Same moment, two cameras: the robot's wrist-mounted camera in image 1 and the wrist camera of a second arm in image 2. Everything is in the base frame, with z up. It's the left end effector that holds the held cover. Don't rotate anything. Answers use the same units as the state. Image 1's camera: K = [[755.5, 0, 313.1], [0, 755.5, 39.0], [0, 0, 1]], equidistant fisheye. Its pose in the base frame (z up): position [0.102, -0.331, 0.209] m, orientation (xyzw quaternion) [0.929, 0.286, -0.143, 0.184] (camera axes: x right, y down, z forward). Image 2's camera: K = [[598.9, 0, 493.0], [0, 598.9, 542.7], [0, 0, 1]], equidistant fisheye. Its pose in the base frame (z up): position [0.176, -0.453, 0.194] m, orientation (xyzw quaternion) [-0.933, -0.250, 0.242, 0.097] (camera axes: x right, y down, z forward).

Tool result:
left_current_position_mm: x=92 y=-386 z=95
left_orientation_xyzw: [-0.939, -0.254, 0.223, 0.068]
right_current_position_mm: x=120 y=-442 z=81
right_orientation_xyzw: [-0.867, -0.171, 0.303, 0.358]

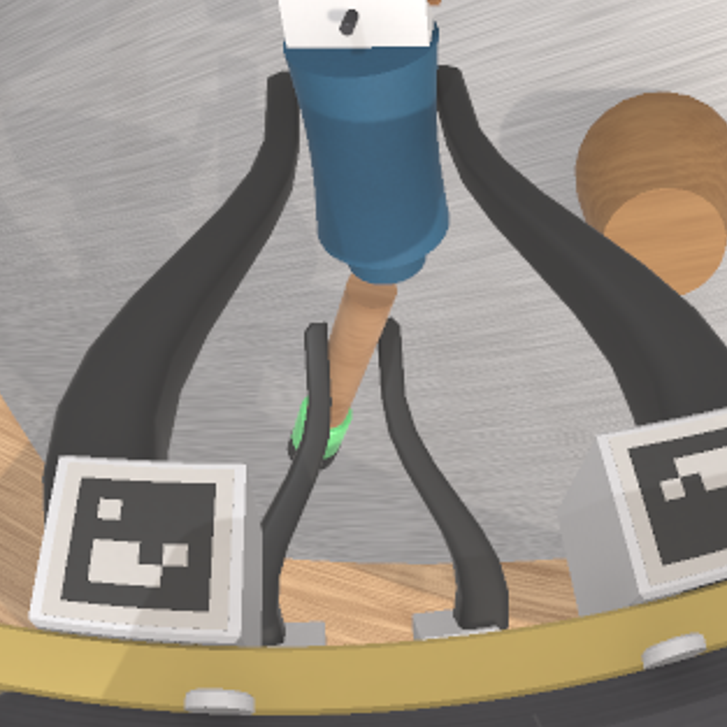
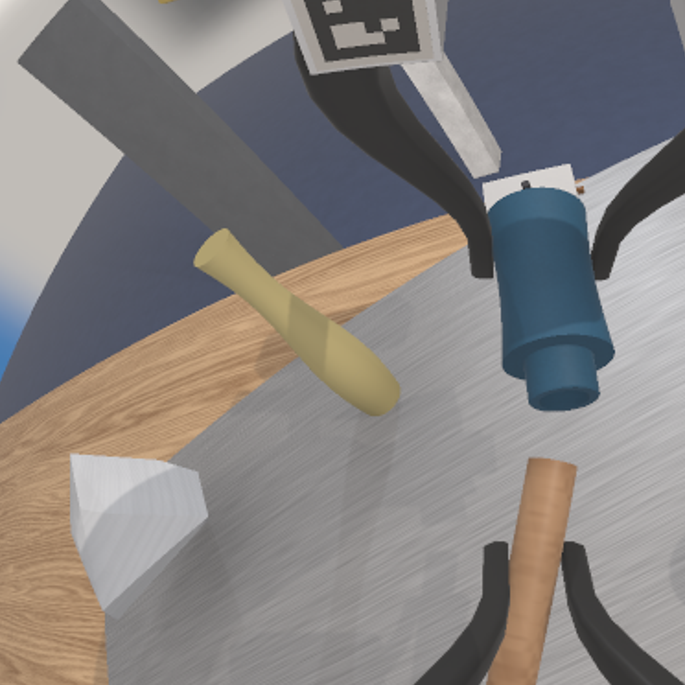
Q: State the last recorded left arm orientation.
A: [-0.939, -0.254, 0.223, 0.068]

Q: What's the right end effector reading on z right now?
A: 81

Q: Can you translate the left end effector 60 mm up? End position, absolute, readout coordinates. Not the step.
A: x=92 y=-386 z=155
